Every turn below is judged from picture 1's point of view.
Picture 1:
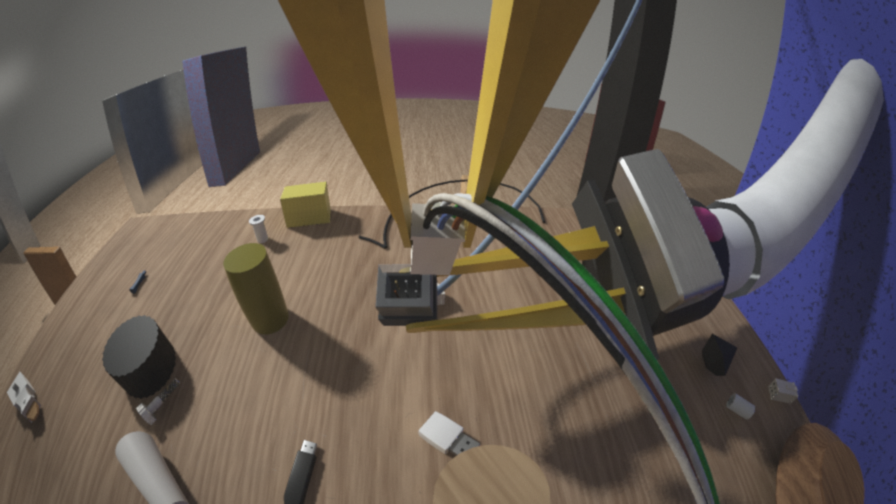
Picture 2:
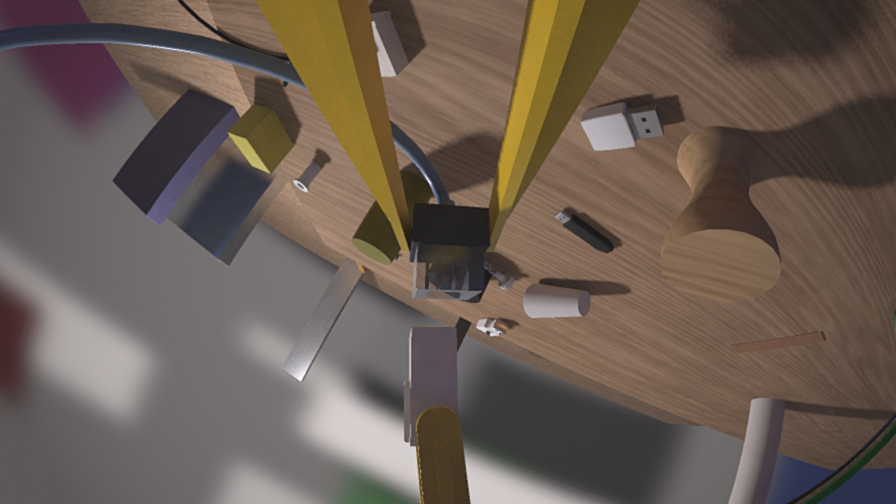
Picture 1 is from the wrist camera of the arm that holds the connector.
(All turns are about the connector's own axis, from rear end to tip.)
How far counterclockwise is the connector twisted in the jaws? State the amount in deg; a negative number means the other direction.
0
